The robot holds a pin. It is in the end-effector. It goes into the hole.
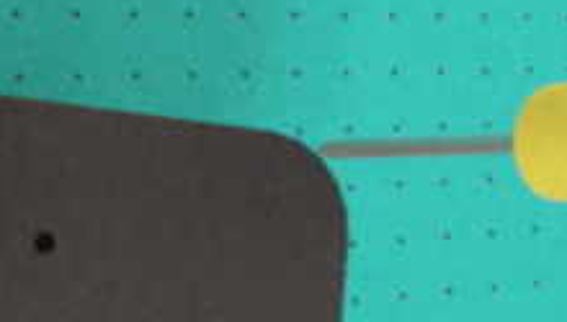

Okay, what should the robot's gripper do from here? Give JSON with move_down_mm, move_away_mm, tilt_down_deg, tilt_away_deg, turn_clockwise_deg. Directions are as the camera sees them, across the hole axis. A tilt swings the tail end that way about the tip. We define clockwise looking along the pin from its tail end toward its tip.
{"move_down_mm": 10.9, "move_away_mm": -16.0, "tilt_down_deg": 0, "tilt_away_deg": -4, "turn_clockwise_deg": 0}

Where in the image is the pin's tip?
(315, 149)

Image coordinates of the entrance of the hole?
(45, 242)

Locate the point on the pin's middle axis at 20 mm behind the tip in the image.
(431, 146)

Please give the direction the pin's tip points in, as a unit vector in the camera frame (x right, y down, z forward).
[-0.63, 0.00, 0.78]

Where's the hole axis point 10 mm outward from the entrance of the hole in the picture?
(80, 245)

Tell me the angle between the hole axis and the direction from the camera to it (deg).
22

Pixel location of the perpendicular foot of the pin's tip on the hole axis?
(175, 252)

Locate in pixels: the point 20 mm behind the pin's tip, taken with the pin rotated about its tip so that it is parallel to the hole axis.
(421, 147)

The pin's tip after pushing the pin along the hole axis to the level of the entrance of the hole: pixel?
(174, 152)
